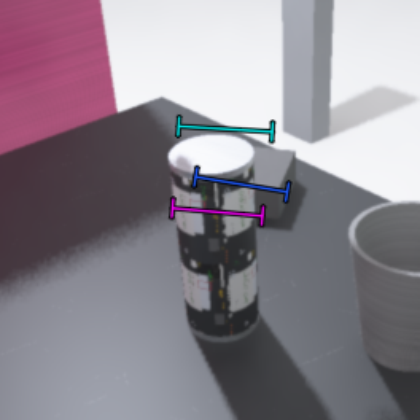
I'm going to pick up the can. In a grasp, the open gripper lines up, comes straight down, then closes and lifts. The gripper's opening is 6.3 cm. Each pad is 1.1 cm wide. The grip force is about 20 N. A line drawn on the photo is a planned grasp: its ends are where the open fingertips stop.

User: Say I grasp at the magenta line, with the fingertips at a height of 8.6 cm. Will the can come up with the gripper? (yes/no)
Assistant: yes
